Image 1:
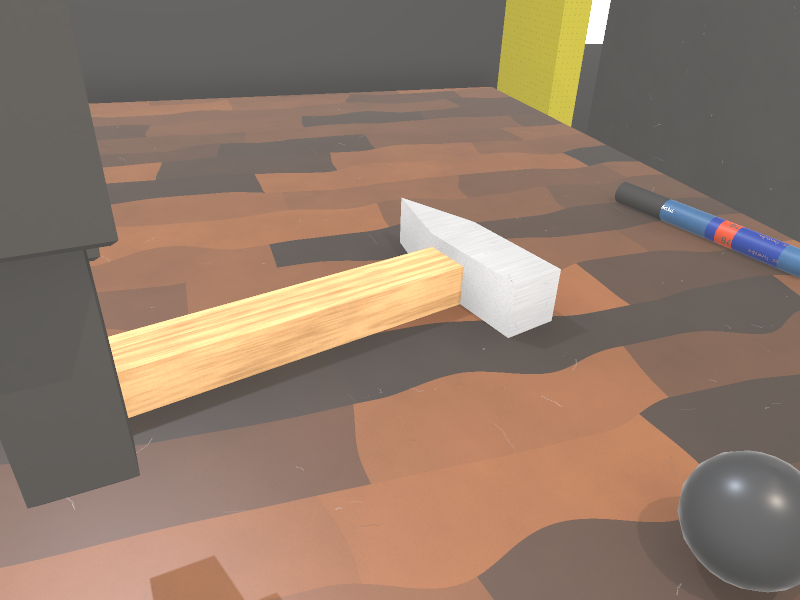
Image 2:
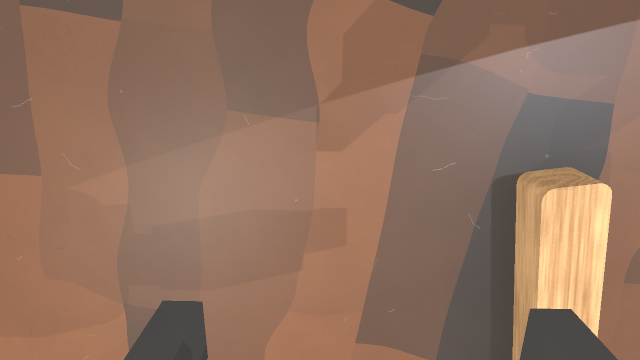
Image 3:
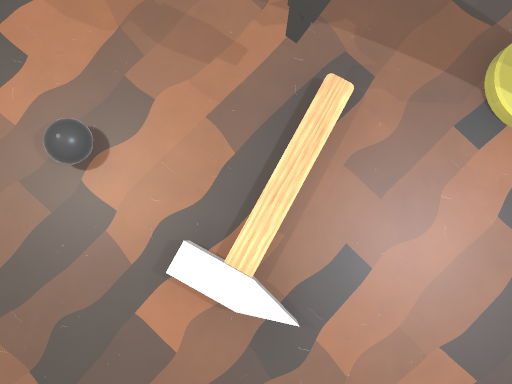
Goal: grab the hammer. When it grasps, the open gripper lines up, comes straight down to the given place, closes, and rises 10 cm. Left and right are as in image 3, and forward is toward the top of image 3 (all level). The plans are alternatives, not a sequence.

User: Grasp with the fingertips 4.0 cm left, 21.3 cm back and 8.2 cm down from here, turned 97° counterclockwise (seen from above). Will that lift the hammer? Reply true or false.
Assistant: true

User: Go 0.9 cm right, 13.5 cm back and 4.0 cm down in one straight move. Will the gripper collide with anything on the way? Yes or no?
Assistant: No

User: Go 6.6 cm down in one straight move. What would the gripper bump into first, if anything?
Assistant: Nothing
